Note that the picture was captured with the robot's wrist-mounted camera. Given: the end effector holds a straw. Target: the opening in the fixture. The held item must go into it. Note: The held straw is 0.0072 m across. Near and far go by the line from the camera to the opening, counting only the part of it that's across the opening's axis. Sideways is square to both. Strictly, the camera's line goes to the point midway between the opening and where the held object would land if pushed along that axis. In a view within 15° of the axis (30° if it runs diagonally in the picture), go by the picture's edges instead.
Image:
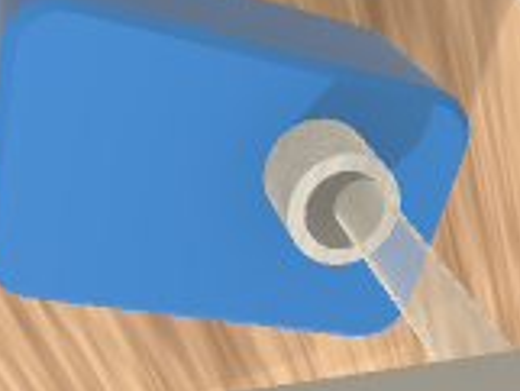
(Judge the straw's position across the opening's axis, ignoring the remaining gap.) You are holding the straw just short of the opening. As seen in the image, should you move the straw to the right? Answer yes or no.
No
